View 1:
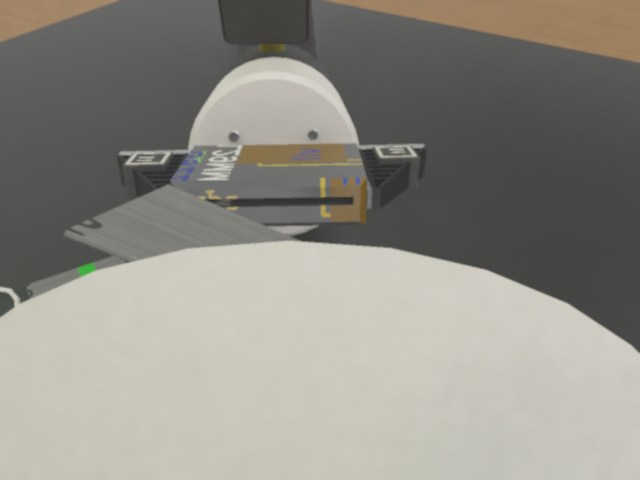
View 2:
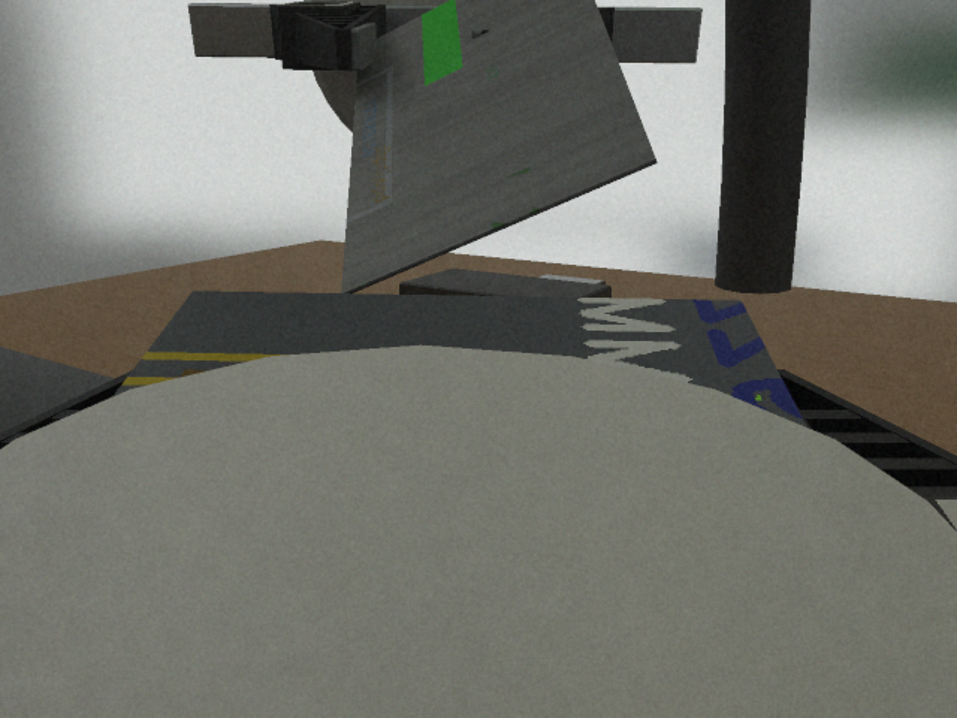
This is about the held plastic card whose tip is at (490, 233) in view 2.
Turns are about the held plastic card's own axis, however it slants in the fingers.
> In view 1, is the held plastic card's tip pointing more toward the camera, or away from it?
away
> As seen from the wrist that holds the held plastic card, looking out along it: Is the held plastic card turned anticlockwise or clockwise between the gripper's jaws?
clockwise
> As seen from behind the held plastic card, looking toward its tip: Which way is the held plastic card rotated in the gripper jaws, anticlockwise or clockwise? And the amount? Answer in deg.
24.8° clockwise
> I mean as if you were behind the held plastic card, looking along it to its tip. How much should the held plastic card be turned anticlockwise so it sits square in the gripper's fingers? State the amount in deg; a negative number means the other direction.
24.8
